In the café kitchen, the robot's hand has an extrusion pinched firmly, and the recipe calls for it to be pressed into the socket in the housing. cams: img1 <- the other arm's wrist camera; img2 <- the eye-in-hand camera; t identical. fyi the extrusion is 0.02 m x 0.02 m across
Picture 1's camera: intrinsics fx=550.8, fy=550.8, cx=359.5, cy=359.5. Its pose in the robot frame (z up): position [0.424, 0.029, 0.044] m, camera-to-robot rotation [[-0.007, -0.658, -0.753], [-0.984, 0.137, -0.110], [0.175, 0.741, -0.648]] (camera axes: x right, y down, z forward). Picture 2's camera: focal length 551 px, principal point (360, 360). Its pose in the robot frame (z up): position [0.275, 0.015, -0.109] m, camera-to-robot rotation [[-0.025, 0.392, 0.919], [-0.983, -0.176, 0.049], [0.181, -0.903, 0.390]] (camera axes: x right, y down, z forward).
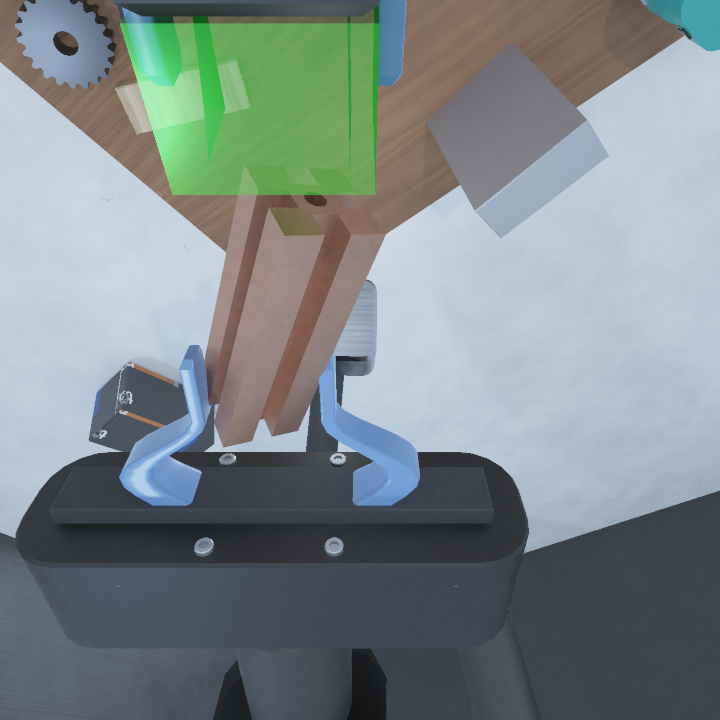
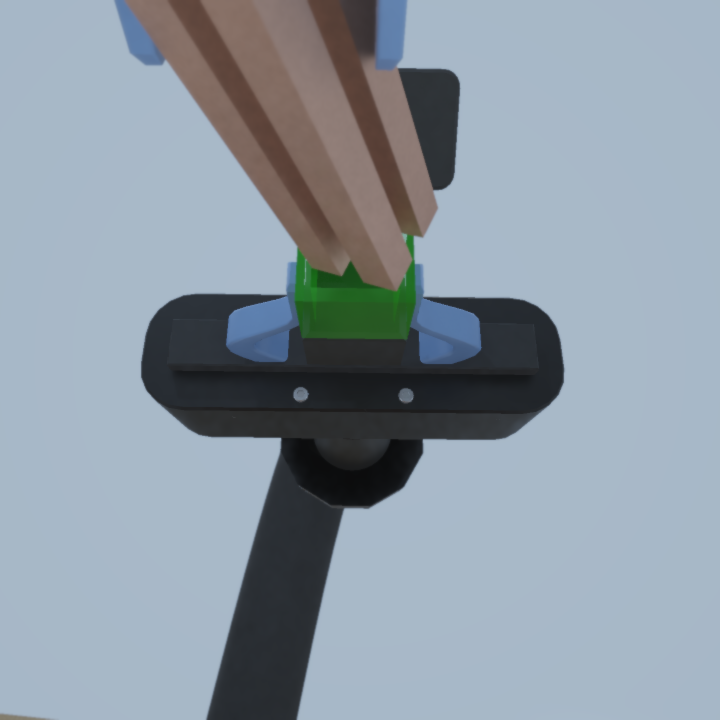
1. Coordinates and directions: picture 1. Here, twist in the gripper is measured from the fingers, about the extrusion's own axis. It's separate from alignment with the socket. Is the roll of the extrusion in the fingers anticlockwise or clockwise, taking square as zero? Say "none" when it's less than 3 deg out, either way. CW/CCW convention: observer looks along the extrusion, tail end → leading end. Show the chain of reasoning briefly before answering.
Across its leading end, its midline runs from (263, 198) to (362, 200)
Square in the fingers, that would run from (260, 182) to (368, 215)
So it's rolled about 27° clockwise
Final answer: Clockwise

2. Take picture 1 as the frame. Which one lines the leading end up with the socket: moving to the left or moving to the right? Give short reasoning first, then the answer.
Leading end at (315, 199), socket at (282, 141)
Gap along the axis ≈ 14.9 mm
Pushed straight in, it lands at (309, 118)
Its miss has a component of 28.7 px to the right
Scale that way ≈ 6.5 px/mm
Offset = 28.7 / 6.5 = 4.4 mm
Final answer: Left

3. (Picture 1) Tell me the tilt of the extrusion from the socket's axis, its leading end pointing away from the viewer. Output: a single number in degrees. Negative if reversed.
2

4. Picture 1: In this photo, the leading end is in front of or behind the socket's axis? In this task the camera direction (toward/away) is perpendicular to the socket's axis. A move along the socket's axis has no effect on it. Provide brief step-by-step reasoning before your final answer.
Picture 1: leading end at (315, 199), socket at (282, 141)
Picture 2: leading end at (374, 238), socket at (355, 249)
Let g be the gap along the axis, d the offset away from picture 1's camera, and s the offset to the right in picture 1
s ≈ 4.4 mm
In picture 1 it looks 10.0 mm out along the axis: 0.87 g - 0.49 d + 0.01 s = 10.0
In picture 2 it looks 2.2 mm out along the axis: 0.53 g - 0.84 d - 0.1 s = 2.2
Solving: g = 15.0 mm, d = 6.3 mm
Final answer: Behind

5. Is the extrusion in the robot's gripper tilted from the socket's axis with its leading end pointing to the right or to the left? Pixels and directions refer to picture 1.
Right

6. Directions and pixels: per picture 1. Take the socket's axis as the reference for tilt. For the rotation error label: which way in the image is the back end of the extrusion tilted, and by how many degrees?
Left, 19°

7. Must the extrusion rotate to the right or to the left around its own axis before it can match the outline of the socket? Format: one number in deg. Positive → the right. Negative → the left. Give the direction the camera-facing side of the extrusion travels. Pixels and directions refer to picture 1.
-26

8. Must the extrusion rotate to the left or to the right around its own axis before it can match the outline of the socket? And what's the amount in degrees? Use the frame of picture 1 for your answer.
26 deg left

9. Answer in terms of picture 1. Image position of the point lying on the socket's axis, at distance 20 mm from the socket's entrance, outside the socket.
(295, 246)

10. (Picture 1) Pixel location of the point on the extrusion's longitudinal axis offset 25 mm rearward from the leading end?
(283, 299)

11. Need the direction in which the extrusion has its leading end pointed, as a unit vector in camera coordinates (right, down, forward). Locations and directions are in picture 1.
[0.33, -0.64, -0.69]

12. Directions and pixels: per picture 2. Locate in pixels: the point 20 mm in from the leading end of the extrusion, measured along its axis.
(340, 169)

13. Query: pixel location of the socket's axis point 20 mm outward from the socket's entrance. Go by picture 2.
(356, 194)

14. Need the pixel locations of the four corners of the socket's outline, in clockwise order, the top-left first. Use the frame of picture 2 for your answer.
(313, 211), (398, 213), (400, 288), (310, 287)

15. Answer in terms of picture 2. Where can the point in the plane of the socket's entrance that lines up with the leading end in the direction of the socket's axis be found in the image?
(371, 275)

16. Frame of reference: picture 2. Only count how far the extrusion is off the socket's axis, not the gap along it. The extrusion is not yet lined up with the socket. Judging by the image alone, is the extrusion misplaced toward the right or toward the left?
Toward the right

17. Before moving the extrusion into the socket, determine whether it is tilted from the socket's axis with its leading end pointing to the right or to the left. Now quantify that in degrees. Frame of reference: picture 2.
19 deg right
